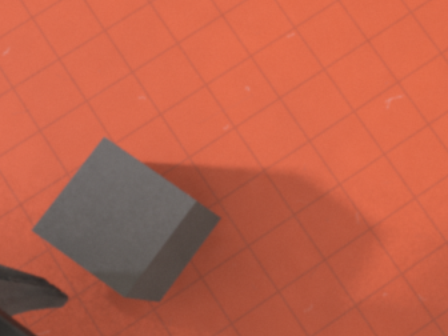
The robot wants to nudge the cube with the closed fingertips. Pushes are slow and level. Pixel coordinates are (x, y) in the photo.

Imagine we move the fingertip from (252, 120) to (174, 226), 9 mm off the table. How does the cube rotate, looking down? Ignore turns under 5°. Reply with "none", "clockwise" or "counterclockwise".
clockwise
